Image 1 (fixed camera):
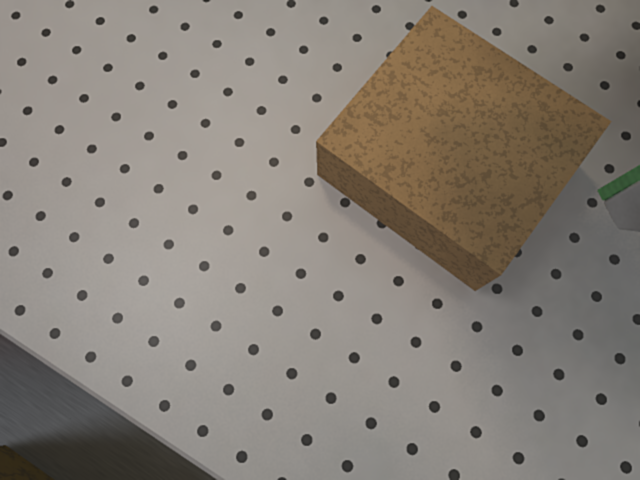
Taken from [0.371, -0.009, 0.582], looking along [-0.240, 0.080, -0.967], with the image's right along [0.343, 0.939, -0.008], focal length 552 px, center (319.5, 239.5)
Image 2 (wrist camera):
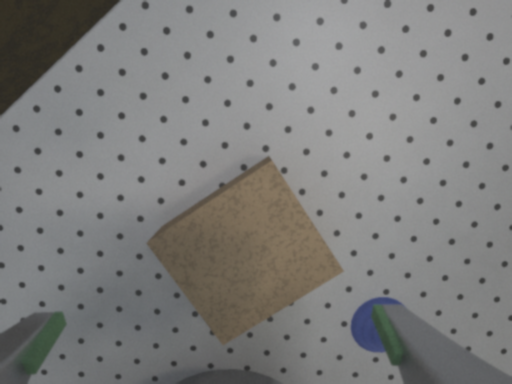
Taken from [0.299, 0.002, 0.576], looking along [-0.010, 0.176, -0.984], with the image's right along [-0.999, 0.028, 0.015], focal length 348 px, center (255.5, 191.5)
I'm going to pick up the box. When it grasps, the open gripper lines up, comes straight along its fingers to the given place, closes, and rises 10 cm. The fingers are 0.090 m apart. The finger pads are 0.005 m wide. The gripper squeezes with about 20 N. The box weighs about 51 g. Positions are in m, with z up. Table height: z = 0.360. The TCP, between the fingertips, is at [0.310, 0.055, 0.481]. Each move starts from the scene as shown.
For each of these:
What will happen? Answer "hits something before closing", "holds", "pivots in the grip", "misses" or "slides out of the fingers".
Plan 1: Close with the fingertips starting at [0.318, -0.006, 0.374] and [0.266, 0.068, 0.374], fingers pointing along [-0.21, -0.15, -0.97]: hits something before closing
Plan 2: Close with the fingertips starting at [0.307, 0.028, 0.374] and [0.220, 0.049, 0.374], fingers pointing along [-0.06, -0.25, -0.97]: hits something before closing
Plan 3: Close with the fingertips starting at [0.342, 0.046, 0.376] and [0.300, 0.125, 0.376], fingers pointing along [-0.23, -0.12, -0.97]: holds
